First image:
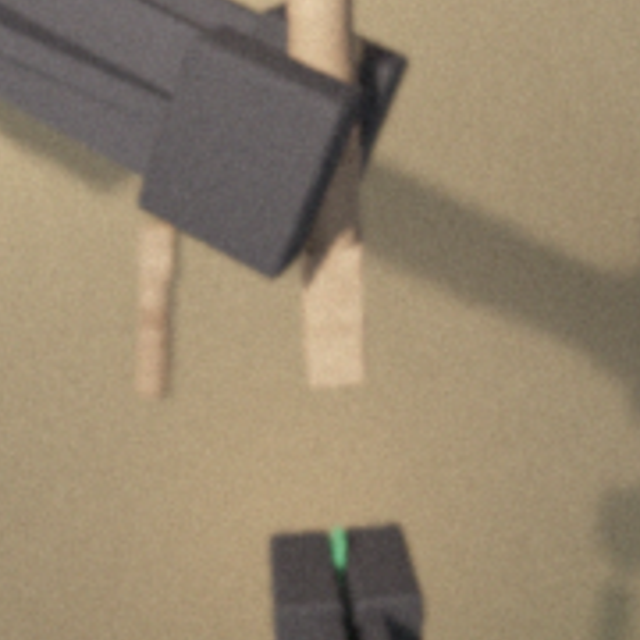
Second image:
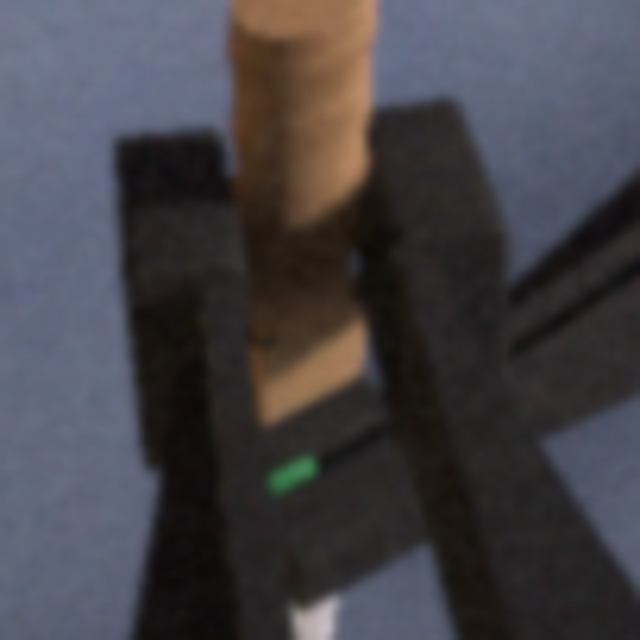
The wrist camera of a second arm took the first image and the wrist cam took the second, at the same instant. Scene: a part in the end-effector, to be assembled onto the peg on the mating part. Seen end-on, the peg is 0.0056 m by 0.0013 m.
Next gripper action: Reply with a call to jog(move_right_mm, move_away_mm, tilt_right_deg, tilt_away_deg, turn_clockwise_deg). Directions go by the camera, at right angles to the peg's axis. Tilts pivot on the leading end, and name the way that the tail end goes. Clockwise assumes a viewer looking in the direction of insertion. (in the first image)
jog(0.2, -0.1, 0, 0, 0)
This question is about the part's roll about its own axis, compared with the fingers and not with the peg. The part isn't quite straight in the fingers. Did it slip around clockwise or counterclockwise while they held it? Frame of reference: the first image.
It slipped around counterclockwise, 25.0 degrees.
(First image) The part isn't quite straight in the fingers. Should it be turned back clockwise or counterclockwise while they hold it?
It should be turned back clockwise, 25.0 degrees.
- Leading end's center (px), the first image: (333, 367)
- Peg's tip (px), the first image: (338, 538)
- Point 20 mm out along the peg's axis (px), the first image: (336, 416)
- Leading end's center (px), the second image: (293, 376)
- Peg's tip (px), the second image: (289, 473)
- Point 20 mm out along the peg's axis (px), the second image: (292, 403)
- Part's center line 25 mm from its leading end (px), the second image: (297, 259)
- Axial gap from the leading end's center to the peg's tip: 27.3 mm
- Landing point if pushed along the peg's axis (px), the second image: (290, 474)
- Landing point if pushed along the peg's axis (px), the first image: (337, 538)
